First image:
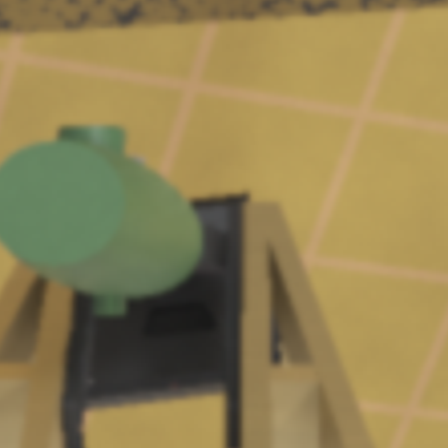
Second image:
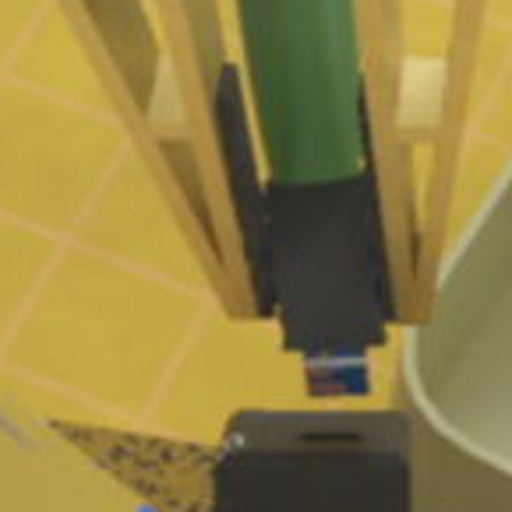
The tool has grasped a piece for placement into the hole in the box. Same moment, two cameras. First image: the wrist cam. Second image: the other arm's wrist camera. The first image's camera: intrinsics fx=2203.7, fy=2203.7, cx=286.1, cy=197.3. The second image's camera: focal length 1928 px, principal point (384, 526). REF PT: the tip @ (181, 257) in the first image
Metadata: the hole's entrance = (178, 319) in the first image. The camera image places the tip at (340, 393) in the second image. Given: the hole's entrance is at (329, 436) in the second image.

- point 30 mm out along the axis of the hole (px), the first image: (167, 280)
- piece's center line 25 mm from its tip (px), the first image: (141, 240)
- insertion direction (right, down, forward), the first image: [-0.02, 0.15, 0.99]
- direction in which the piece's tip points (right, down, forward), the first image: [0.07, 0.08, 0.99]
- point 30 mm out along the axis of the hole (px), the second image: (328, 117)
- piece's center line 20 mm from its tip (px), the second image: (317, 191)
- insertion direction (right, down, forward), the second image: [0.00, 0.95, 0.32]
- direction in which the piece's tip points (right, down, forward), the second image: [0.10, 0.92, 0.38]
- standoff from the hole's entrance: 3 mm
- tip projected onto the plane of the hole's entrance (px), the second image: (340, 422)
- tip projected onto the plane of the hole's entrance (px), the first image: (181, 261)

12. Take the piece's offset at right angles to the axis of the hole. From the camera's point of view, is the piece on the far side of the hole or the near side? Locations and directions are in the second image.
The far side

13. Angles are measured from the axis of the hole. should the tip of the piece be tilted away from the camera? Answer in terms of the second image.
no

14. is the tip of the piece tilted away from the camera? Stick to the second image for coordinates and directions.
yes

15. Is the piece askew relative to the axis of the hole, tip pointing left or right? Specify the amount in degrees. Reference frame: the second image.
6 degrees right

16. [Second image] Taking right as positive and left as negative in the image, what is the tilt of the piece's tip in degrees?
6°

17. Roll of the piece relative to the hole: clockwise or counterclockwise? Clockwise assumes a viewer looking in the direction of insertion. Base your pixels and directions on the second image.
clockwise

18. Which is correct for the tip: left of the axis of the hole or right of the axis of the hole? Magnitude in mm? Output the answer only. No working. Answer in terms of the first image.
0 mm

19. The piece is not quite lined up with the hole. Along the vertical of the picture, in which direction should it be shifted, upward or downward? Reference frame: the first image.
Downward

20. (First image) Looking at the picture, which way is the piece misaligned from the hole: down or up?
Up
